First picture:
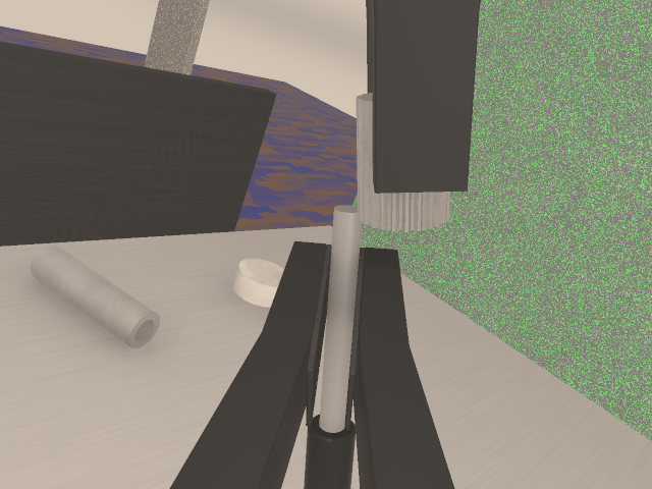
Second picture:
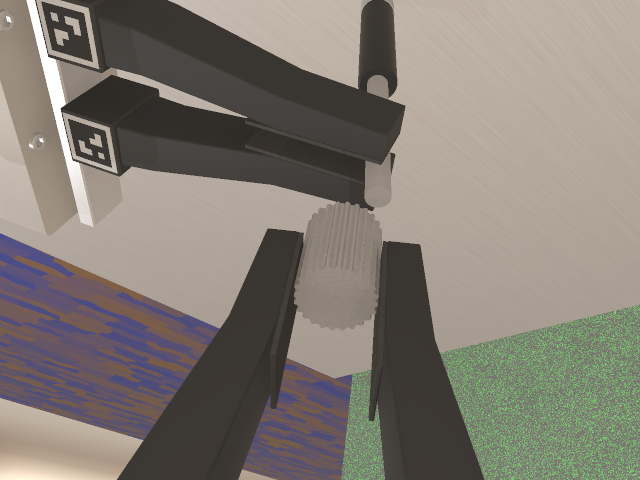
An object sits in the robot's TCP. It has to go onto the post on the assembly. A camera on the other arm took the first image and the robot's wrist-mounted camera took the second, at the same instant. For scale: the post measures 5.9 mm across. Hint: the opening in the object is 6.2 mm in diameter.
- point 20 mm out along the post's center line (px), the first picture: (356, 109)
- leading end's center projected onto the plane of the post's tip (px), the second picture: (344, 230)
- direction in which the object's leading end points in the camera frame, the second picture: [0.11, -0.60, 0.80]

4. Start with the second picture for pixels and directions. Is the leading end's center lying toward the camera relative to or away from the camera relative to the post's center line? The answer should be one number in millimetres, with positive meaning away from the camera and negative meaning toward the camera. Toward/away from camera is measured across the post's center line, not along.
10.0

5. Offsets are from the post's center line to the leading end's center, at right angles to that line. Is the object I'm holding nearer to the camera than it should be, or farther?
It's farther than it should be.
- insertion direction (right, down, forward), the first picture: [-0.06, 0.95, 0.32]
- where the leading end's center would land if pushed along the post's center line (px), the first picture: (402, 221)
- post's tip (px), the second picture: (378, 197)

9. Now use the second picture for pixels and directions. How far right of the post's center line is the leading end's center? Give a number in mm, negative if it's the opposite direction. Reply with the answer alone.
-7.3

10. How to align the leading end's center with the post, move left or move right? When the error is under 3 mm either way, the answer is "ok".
right

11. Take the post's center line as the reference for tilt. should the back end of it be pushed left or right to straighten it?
right

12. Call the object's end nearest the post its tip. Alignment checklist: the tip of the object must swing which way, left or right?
left

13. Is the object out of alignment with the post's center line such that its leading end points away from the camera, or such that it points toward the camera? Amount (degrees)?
away, 6°

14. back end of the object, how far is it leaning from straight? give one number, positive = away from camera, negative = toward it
-6°
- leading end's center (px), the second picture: (344, 233)
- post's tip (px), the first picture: (348, 208)
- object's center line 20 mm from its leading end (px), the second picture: (336, 290)
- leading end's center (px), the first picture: (403, 216)
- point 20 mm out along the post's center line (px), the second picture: (378, 260)

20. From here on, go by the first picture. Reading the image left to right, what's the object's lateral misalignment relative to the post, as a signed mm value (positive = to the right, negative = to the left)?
+10.9 mm

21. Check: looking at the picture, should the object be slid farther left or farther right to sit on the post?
Farther left

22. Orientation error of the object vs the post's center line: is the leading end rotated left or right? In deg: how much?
right, 5°

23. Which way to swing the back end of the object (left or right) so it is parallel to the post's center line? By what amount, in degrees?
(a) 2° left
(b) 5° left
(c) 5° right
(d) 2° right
c
